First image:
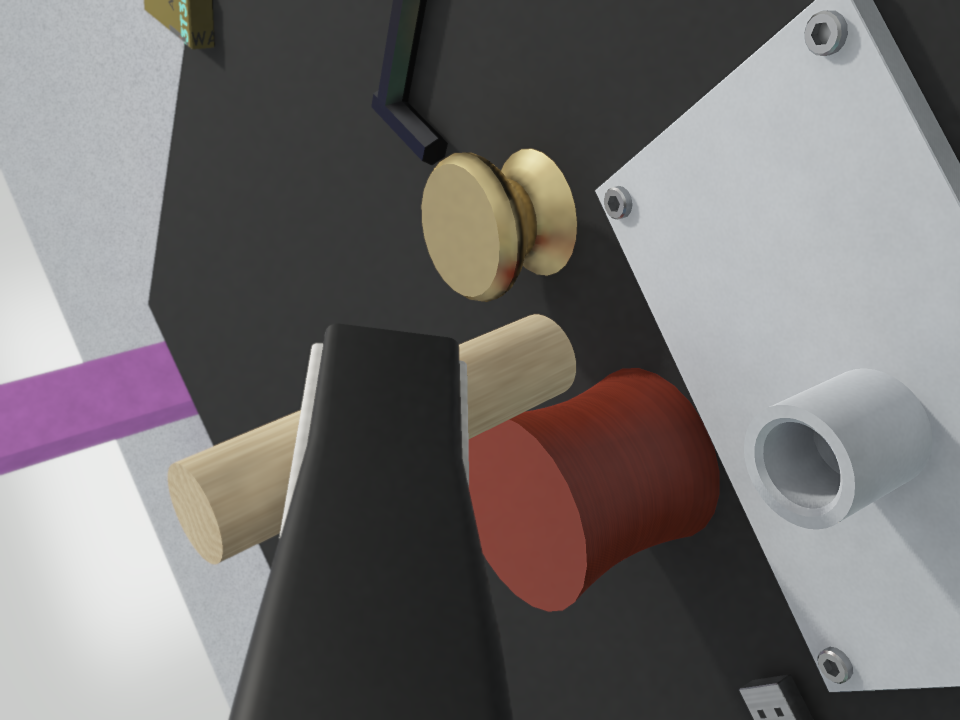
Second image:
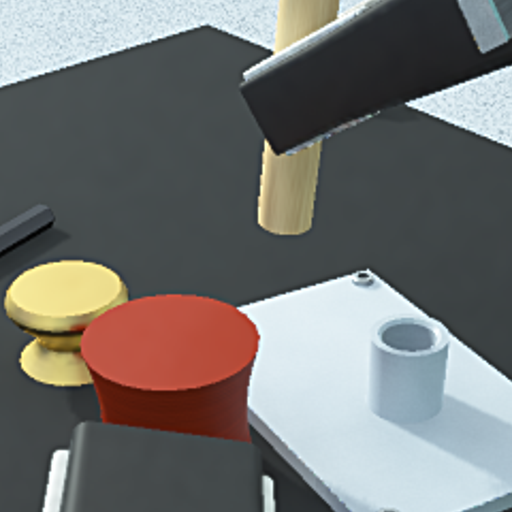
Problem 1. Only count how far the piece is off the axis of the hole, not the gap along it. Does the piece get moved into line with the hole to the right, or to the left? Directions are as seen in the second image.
right

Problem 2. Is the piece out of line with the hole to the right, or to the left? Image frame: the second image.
left

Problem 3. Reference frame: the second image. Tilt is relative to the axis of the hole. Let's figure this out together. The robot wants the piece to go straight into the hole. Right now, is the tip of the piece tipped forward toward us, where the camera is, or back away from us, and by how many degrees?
Back away from us, 2 degrees.

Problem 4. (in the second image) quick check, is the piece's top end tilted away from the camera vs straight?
no

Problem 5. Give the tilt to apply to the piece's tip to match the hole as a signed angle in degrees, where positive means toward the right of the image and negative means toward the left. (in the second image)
+6°

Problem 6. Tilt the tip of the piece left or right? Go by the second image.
Right

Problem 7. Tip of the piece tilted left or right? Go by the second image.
Left

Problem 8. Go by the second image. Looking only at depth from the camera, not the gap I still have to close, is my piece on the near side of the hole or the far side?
It's on the far side.

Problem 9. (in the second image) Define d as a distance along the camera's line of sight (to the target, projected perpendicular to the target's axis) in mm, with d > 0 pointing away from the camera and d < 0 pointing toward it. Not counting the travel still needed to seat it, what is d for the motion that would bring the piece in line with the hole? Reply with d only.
-16.6

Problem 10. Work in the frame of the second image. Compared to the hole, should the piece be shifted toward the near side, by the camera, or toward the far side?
Toward the near side, 16.6 mm.
